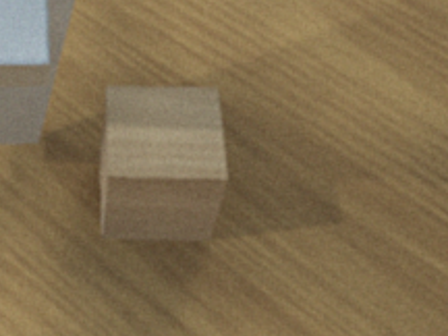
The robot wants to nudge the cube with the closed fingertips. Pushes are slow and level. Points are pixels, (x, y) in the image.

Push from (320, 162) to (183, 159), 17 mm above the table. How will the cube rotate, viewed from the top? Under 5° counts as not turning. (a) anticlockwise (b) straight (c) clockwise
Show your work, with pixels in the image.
In the image, it goes mostly left.
The center of mass is at (158, 164). Projected to the push's height, it's at (159, 159).
The push's line passes through the center of mass.
Pushing left, through the center of mass, slides it with almost no turn.
Answer: b
